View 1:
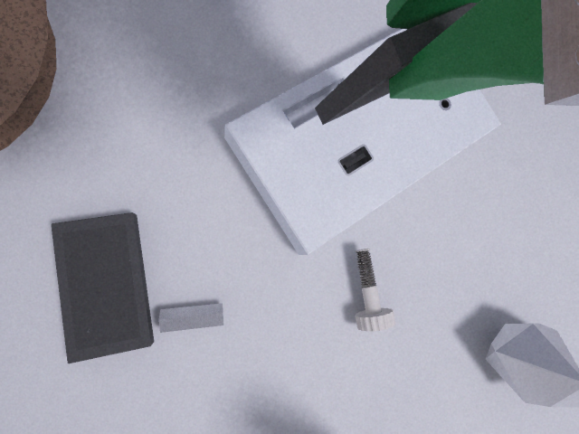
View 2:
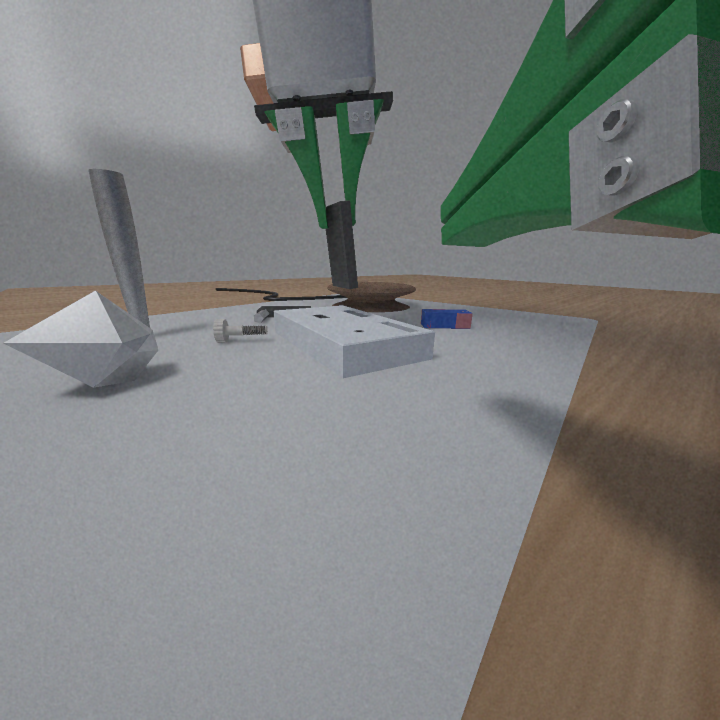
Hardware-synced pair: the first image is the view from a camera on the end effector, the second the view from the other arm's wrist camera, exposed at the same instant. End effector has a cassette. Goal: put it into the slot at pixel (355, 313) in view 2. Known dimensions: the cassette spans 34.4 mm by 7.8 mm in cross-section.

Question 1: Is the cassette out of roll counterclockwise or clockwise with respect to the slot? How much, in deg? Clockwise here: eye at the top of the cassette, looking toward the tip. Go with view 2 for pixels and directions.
5° clockwise
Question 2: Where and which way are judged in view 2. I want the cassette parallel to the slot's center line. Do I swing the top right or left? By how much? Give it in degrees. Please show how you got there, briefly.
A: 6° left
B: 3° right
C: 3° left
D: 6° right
Tip at (344, 286)
50 mm back along its center line: (337, 220)
If it were straight, that would be at (344, 220)
The difference has a component of 7.2 px left
At about 1.29 px/mm, that's 7.2 / 1.29 = 5.6 mm
Its top leans asin(5.6 / 50) = 6° that way, so its tip points right
Answer: D
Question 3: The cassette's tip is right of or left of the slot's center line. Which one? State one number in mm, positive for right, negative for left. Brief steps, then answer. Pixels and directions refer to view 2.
Tip at (344, 286), slot at (355, 313)
Gap along the axis ≈ 23.2 mm
Pushed straight in, it lands at (344, 314)
Its miss has a component of 10.7 px left
Scale that way ≈ 1.15 px/mm
Offset = 10.7 / 1.15 = 9.3 mm
Answer: -9.3
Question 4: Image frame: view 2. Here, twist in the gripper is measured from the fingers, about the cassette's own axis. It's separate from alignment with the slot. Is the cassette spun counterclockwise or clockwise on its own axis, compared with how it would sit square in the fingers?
Counterclockwise
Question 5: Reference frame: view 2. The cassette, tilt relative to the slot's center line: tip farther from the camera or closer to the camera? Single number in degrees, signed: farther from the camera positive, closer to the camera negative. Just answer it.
2
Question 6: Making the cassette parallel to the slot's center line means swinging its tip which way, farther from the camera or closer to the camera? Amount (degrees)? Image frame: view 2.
2° closer
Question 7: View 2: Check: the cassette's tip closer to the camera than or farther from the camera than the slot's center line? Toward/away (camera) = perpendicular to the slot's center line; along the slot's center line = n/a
Closer
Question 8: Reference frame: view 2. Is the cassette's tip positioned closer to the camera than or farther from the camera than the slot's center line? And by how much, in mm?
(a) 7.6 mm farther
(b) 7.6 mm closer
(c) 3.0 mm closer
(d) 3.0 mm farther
b
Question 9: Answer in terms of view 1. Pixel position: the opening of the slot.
(319, 101)
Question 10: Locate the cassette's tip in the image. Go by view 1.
(352, 100)
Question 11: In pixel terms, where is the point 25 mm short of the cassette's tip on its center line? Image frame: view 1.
(380, 79)
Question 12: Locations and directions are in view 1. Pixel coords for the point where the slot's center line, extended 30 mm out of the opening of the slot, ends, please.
(339, 71)
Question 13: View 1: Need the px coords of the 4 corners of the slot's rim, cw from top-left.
(283, 110), (343, 77), (353, 93), (294, 127)
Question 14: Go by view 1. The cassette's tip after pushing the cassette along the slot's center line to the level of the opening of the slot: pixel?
(335, 120)
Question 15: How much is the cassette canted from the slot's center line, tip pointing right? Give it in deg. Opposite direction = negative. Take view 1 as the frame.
-3
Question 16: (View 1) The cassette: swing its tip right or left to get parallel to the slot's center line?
Right
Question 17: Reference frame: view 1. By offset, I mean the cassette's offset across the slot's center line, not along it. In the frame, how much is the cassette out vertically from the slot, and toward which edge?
9.0 mm, toward the bottom edge
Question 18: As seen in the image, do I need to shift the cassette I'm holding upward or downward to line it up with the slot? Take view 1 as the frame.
upward
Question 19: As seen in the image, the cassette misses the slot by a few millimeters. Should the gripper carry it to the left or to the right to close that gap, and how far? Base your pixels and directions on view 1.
To the left, 8.0 mm
